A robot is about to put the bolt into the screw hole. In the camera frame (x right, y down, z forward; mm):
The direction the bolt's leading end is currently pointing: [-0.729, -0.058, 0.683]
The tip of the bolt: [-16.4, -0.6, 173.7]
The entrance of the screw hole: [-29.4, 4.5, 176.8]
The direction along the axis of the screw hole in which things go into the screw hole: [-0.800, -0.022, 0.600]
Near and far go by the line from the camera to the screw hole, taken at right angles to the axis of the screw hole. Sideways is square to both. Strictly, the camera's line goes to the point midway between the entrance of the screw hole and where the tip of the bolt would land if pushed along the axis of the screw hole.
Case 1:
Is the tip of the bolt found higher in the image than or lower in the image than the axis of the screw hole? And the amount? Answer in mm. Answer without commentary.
5.6 mm higher

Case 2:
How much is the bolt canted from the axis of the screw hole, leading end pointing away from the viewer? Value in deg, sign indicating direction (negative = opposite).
+6.2

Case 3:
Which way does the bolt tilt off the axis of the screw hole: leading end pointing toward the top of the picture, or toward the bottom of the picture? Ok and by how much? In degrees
2.3 degrees up

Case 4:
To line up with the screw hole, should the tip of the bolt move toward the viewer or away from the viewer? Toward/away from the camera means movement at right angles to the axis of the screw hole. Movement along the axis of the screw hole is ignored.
toward
